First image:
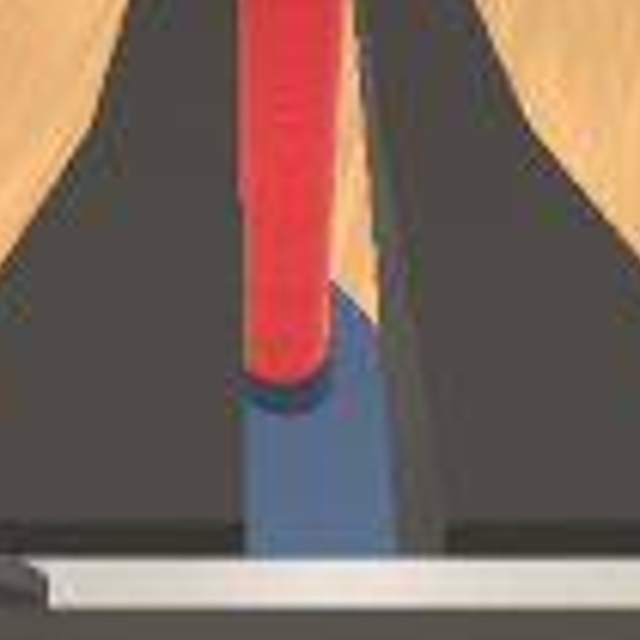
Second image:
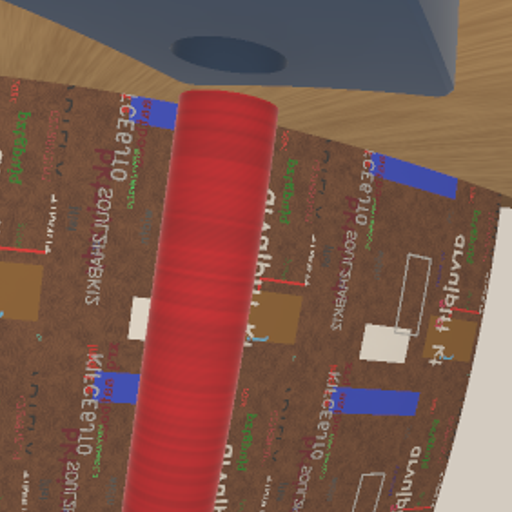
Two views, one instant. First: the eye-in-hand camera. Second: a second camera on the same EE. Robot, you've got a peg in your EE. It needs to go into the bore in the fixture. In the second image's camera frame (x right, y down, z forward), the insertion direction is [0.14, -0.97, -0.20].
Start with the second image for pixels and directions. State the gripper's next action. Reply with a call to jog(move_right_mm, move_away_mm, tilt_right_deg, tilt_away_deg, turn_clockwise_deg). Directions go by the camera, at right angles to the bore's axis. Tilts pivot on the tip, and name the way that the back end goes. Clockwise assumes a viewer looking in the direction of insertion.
jog(-0.6, 0.3, 0, 0, 0)
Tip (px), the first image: [281, 340]
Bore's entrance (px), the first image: [285, 367]
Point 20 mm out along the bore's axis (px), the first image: [289, 247]
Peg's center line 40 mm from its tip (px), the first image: [289, 76]
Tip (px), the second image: [228, 103]
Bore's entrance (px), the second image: [229, 56]
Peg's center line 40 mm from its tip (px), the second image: [173, 475]
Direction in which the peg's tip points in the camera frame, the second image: [0.14, -0.97, -0.20]
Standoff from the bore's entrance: 5.2 mm
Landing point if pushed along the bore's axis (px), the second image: [235, 56]
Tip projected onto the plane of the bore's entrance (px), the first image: [280, 370]
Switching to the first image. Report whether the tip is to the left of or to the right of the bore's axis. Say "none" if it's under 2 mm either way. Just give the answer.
none
